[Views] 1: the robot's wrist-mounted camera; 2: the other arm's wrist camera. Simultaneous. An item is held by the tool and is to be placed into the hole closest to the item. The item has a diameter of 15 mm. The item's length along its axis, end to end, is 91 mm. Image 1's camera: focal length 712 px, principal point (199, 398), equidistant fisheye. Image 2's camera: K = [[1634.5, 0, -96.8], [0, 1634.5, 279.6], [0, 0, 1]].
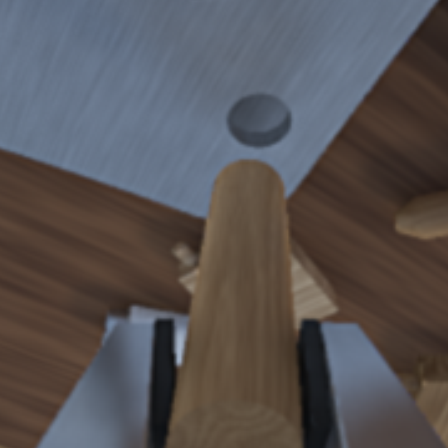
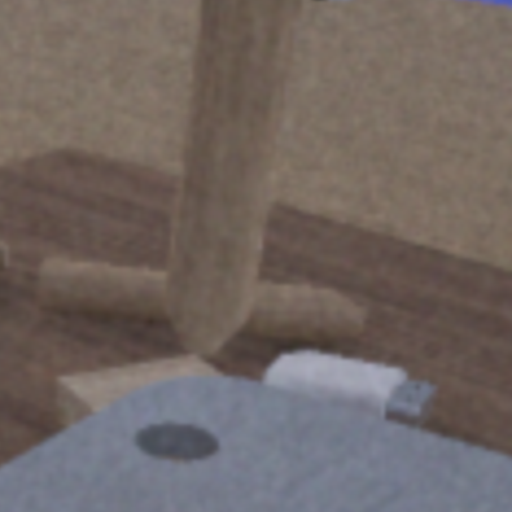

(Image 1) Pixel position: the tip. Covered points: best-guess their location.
(249, 179)
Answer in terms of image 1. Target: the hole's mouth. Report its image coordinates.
(259, 121)
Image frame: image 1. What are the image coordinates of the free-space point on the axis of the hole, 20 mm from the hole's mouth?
(265, 170)
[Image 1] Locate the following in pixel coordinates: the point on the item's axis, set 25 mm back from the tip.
(247, 221)
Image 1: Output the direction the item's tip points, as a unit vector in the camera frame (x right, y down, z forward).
[0.08, -0.59, 0.80]
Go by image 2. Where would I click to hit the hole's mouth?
(175, 441)
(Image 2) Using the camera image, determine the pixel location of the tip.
(201, 344)
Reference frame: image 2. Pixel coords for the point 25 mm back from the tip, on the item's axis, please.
(217, 232)
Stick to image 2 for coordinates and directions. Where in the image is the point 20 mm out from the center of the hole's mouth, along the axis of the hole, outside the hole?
(182, 338)
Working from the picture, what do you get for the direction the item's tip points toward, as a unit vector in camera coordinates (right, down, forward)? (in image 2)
[0.00, 0.78, 0.63]
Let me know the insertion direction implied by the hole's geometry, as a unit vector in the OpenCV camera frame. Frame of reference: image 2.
[0.00, 0.93, 0.36]
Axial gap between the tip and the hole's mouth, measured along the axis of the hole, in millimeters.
17 mm
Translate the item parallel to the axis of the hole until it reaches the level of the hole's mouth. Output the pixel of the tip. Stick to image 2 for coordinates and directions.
(195, 432)
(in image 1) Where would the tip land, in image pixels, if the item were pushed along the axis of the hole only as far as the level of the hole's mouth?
(245, 136)
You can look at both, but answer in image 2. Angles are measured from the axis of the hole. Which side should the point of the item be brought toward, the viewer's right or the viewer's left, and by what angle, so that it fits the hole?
The viewer's right, 3°
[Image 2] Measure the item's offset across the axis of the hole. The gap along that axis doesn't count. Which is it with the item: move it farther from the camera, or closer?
Move it closer to the camera, 4 mm.
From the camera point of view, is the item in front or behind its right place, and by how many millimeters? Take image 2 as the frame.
Behind, 4 mm
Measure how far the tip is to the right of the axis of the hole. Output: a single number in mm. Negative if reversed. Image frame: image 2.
3
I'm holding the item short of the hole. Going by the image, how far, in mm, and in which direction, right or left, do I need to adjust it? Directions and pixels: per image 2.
3 mm, left
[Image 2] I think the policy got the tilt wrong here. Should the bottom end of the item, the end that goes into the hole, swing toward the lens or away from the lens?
toward
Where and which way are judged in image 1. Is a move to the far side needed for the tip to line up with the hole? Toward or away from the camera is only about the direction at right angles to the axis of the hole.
no
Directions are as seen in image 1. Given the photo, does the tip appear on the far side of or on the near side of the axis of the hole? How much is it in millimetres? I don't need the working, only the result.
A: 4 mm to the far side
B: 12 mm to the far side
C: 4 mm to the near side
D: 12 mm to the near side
A
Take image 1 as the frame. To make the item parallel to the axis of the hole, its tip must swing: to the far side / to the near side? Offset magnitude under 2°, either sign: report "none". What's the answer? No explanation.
near side
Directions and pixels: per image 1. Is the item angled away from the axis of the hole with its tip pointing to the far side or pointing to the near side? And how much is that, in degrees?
18° to the far side
